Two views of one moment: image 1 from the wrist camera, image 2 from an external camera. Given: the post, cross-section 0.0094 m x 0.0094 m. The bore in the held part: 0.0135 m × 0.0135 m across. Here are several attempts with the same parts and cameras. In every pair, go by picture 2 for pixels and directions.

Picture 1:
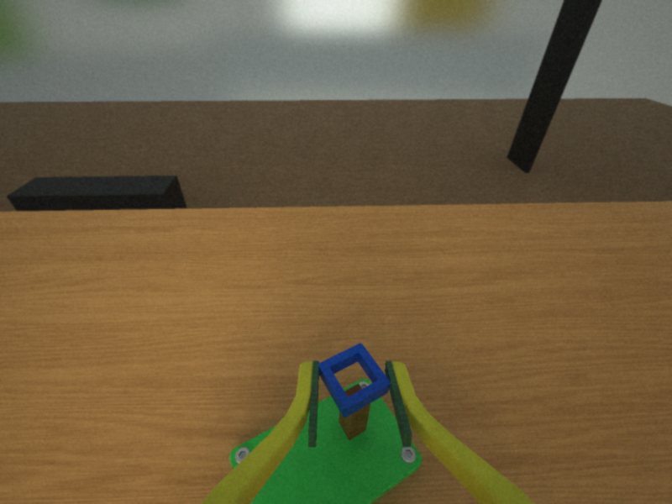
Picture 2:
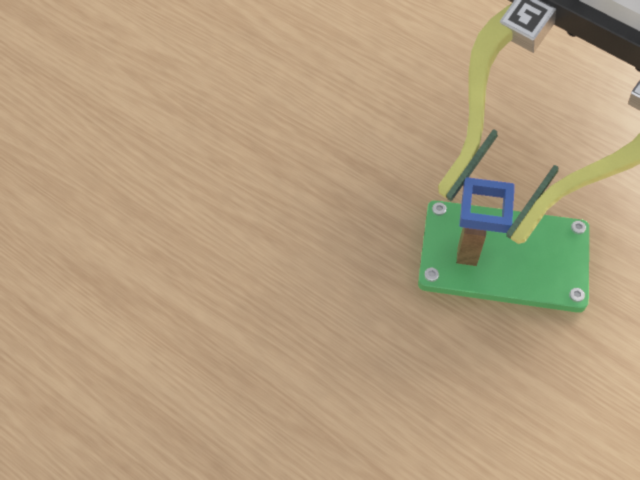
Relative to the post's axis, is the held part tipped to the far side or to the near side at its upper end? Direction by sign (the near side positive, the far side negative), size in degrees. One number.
-0.1
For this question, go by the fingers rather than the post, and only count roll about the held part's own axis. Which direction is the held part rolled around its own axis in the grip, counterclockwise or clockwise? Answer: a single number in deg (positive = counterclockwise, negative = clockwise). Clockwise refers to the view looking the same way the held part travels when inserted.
29.0
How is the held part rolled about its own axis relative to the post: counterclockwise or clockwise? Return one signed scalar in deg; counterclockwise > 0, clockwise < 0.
0.0
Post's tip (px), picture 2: [475, 225]

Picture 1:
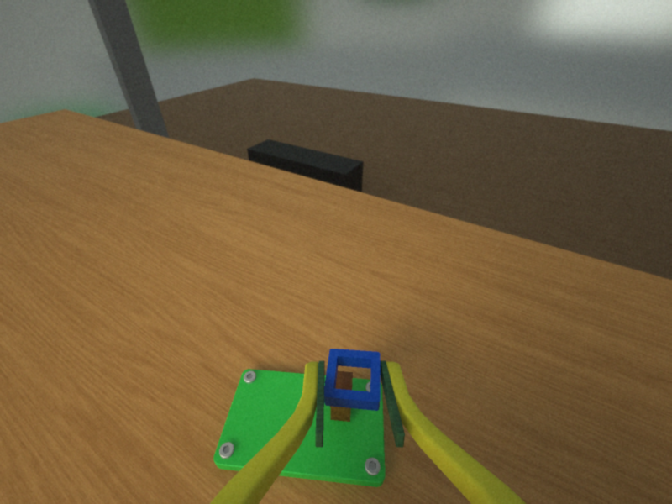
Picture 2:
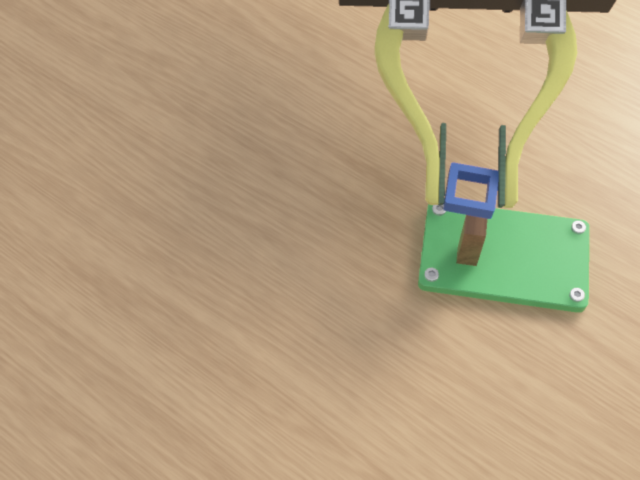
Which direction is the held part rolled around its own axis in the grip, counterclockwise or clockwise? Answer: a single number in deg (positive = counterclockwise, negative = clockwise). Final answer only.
-7.3
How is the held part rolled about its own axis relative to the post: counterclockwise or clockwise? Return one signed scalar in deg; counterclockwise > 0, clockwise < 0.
-1.6
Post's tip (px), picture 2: [475, 225]

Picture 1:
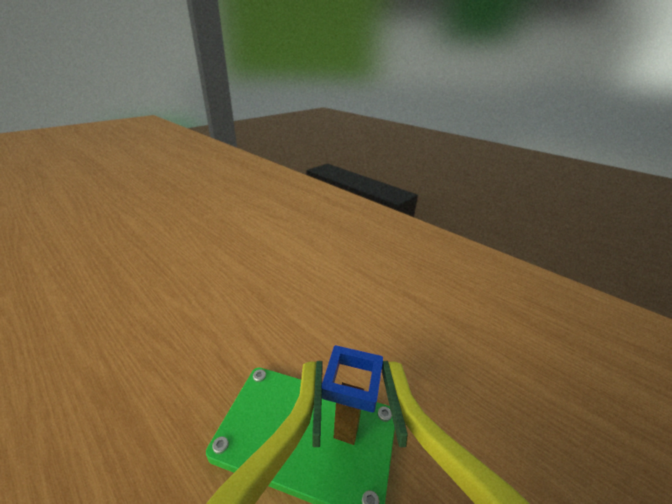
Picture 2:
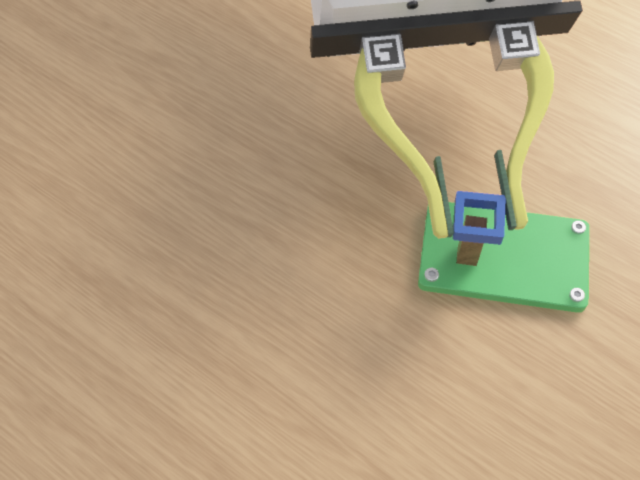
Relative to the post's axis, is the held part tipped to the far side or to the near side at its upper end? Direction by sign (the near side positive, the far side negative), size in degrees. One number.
0.0
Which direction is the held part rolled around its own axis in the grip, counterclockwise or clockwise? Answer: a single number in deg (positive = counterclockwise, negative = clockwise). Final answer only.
-14.9
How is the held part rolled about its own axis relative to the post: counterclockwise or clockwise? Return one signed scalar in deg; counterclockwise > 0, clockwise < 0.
2.3
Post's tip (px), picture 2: [475, 225]

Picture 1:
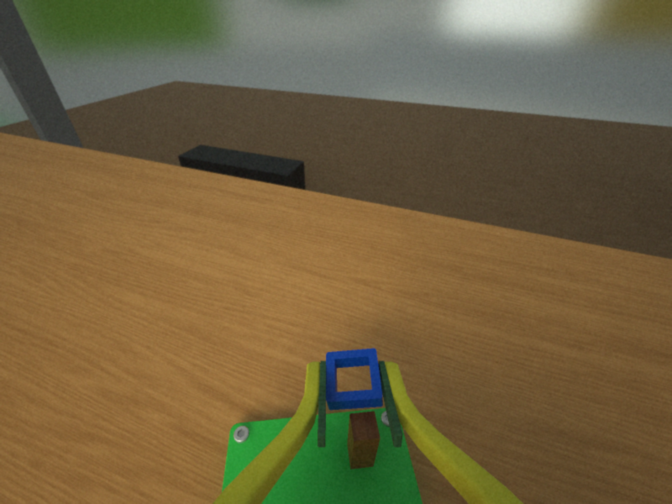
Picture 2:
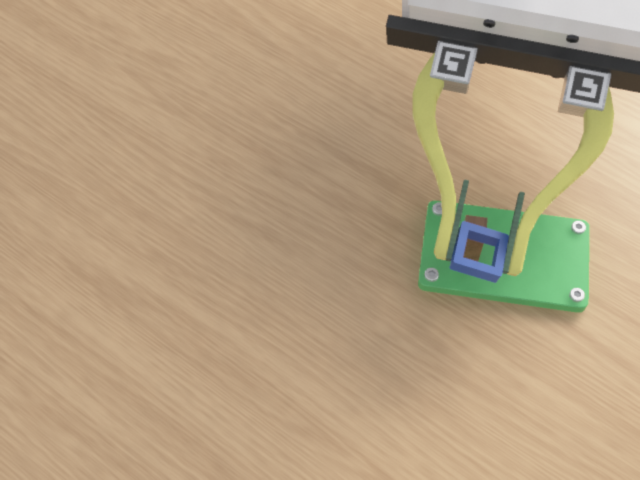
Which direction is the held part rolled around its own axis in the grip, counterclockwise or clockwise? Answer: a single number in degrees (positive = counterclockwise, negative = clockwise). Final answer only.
0.1
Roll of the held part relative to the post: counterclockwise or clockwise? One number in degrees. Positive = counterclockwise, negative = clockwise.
-5.7
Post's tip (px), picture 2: [475, 225]
